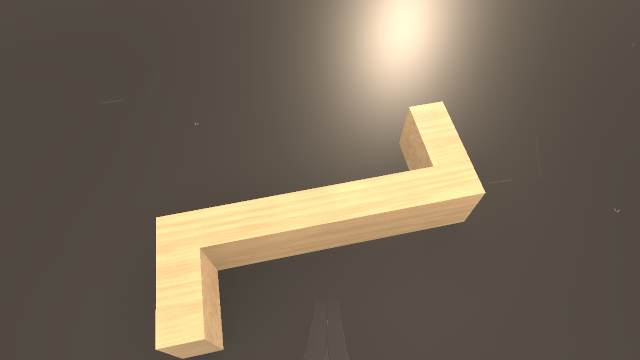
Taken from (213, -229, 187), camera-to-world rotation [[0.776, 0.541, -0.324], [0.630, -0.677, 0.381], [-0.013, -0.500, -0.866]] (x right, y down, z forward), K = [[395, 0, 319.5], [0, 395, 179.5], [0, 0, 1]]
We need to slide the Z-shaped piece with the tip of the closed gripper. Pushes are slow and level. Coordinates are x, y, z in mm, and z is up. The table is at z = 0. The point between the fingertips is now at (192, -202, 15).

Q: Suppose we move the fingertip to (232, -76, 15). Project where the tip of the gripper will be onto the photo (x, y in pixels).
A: (541, 165)

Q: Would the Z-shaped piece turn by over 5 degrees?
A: No

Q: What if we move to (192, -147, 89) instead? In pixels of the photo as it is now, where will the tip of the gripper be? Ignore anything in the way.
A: (437, 122)

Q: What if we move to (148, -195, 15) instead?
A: (261, 240)

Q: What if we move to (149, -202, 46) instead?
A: (238, 223)
